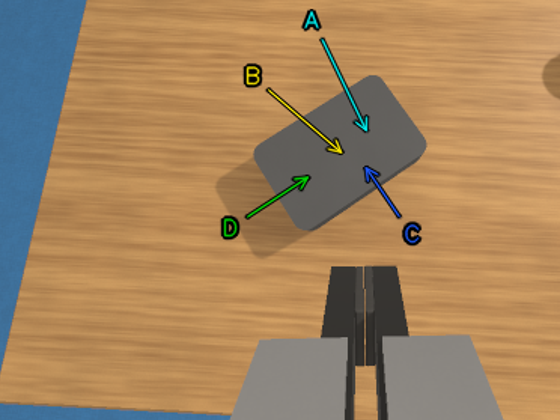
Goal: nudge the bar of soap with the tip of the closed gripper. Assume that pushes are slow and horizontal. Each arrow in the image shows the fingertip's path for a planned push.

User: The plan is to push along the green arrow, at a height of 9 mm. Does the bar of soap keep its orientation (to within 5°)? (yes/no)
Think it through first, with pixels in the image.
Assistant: The push goes from (247, 216) to (307, 177).
In the image, it goes mostly right.
The center of mass is at (341, 153).
The push's line passes through the center of mass.
Pushing right, through the center of mass, slides it with almost no turn.
Answer: yes
